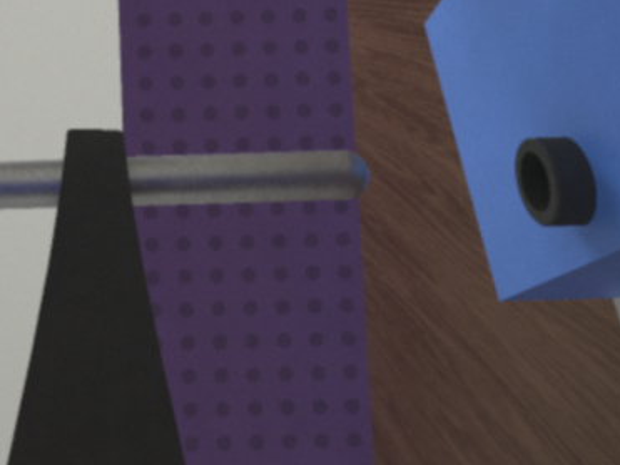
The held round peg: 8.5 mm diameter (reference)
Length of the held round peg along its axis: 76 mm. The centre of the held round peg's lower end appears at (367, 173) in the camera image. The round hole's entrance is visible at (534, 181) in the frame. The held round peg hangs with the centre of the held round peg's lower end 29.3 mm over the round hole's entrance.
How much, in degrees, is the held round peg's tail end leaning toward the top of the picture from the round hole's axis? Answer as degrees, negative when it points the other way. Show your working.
Tip at (367, 173)
50 mm back along its center line: (92, 182)
If it were straight, that would be at (92, 181)
The difference has a component of 0.4 px toward the bottom of the picture
At about 5.77 px/mm, that's 0.4 / 5.77 = 0.1 mm
Its tail end leans asin(0.1 / 50) = 0° that way
Answer: 0
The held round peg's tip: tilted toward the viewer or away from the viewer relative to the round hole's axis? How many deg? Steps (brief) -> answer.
If it were straight, the held round peg would be seen about 74° from end-on
It's seen about 76° from end-on
Its tail end leans 76 - 74 = 2° away from the viewer, so its tip points toward the viewer
Answer: Toward, 2°
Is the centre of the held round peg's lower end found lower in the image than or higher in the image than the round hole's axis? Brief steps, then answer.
Tip at (367, 173), round hole at (534, 181)
Gap along the axis ≈ 29.3 mm
Pushed straight in, it lands at (530, 169)
Its miss has a component of 12.8 px toward the top of the picture
Scale that way ≈ 5.96 px/mm
Offset = 12.8 / 5.96 = 2.1 mm
Answer: Higher
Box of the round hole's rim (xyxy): [520, 151, 550, 212]
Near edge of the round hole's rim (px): (549, 181)
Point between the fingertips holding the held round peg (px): (93, 165)
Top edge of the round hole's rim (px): (528, 151)
